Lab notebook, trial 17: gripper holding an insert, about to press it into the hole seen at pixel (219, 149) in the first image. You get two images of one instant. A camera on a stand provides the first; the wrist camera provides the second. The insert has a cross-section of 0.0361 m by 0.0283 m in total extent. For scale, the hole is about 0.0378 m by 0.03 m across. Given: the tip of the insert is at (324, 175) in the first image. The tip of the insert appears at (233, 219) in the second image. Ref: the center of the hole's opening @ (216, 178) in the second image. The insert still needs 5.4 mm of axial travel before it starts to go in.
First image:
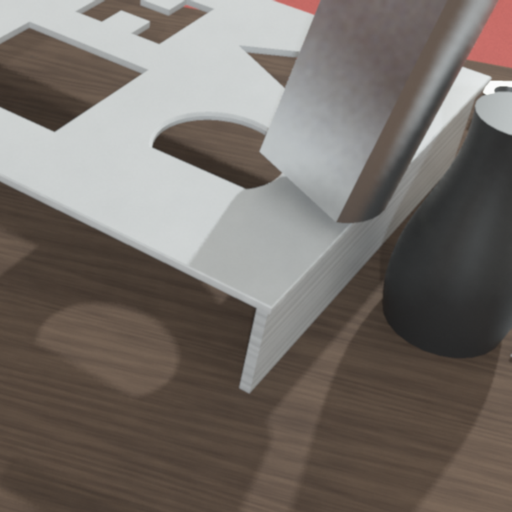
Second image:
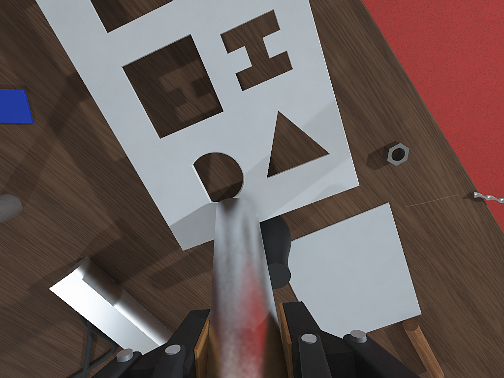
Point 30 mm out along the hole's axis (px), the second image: (210, 194)
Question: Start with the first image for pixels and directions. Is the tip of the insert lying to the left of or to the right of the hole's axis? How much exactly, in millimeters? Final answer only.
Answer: 29 mm right
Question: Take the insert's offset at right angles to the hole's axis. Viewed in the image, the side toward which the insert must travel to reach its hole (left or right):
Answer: Left
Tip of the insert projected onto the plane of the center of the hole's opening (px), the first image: (319, 192)
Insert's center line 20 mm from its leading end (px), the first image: (352, 114)
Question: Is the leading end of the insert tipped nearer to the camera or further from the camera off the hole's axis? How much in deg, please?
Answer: 3 degrees further
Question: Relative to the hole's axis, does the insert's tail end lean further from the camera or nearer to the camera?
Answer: Nearer
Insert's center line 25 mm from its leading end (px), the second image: (234, 241)
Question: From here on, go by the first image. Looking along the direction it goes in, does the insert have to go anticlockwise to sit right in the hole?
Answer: Yes
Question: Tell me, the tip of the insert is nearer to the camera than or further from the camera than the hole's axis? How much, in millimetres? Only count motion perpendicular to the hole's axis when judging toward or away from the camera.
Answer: 12 mm nearer
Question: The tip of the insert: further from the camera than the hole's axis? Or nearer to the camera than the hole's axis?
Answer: Nearer
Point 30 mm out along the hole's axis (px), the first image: (235, 51)
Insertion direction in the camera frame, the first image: [-0.05, 0.74, 0.68]
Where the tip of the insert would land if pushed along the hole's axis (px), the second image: (233, 215)
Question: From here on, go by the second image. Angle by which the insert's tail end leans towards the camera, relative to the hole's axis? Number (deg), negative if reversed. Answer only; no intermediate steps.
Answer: -8
